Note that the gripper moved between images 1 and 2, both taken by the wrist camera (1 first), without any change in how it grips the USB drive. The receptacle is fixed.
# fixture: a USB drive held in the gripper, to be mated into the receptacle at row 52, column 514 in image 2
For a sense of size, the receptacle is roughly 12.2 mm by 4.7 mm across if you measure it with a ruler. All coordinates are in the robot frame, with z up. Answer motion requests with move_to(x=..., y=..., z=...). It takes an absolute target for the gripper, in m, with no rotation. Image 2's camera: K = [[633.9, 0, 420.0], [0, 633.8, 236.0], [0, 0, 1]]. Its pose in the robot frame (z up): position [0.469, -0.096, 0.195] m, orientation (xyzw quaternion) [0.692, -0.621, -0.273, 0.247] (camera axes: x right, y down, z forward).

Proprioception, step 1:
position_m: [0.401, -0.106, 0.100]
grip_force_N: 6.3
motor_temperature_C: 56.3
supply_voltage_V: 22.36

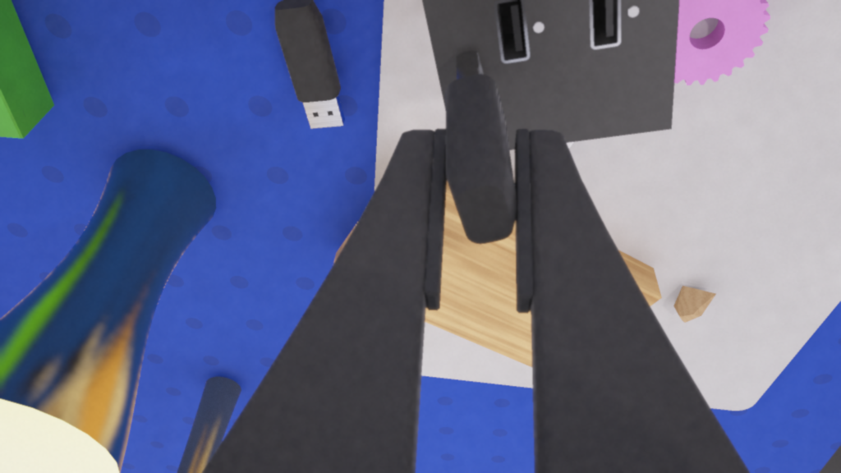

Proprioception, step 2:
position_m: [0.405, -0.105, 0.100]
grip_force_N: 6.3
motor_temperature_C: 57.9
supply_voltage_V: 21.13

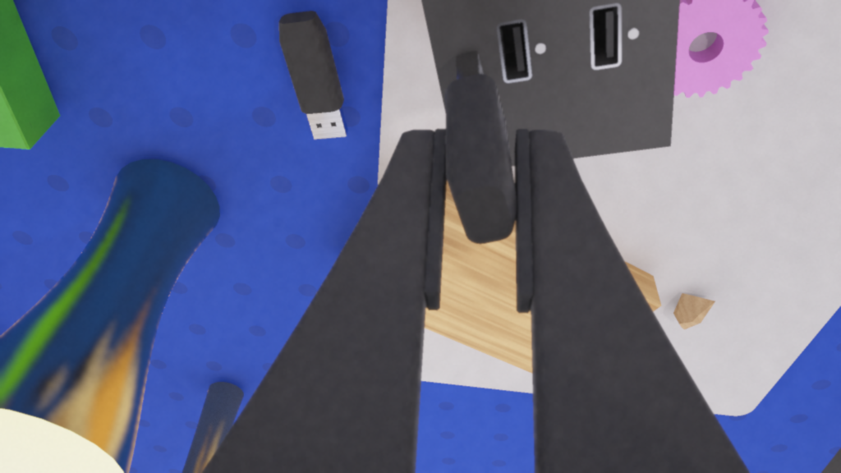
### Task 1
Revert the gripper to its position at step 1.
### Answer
move_to(x=0.401, y=-0.106, z=0.100)
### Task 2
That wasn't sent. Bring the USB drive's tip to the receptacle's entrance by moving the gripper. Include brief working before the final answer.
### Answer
Now at [0.405, -0.105, 0.100]
Move by [0.006, -0.007, -0.001]
x: 0.405 + 0.006 = 0.411
y: -0.105 - 0.007 = -0.112
z: 0.100 - 0.001 = 0.099
Answer: move_to(x=0.411, y=-0.112, z=0.099)
